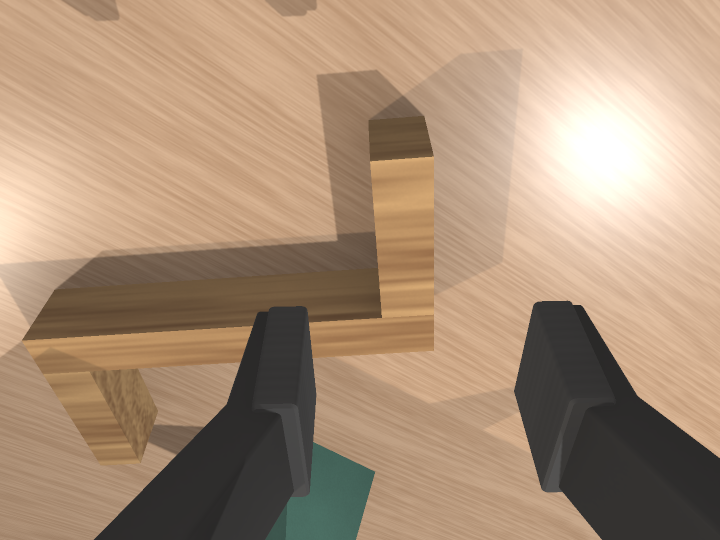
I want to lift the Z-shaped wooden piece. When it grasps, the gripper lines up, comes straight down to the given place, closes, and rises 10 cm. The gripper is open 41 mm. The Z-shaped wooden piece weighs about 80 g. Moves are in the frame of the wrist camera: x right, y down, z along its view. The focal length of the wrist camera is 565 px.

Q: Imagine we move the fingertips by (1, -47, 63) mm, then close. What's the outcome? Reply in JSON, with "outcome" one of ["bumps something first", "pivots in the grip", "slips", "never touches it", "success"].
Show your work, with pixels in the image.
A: Open fingertips: (332, 170) and (466, 167)
Their height above the table: 16 mm
Way in: clear.
The fingers overlap it by 12 mm from their tips.
Width at the pads: 18 mm
Once gripped, the pads press on it head-on.
Weight: about 80 g
Center of mass: (236, 318), 88 mm horizontally from the middle of where it's gripped
The pads can hold that.
Answer: {"outcome": "success"}

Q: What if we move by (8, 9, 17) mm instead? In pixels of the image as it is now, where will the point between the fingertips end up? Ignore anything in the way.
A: (446, 380)

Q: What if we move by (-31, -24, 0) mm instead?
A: (258, 229)

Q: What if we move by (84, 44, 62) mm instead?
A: (672, 464)

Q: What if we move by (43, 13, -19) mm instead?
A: (694, 446)
